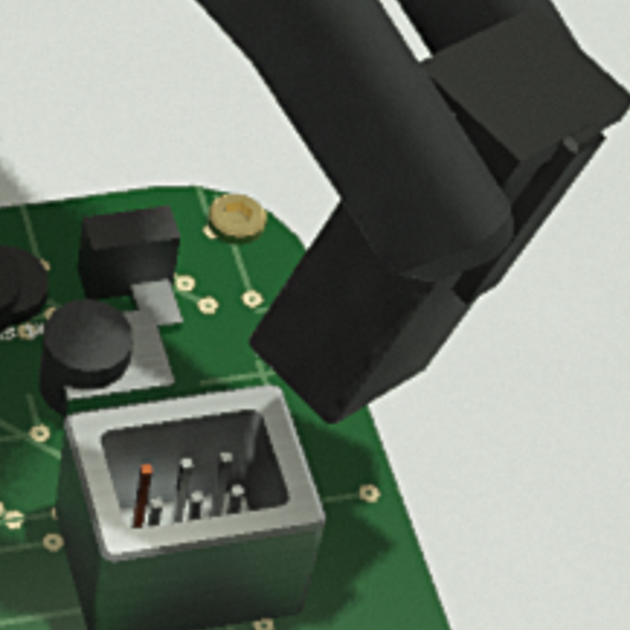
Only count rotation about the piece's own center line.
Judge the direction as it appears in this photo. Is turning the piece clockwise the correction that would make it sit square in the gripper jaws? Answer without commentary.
No
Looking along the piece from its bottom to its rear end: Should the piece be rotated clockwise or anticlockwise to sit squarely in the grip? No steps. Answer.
Clockwise
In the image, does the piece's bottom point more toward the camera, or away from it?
Away
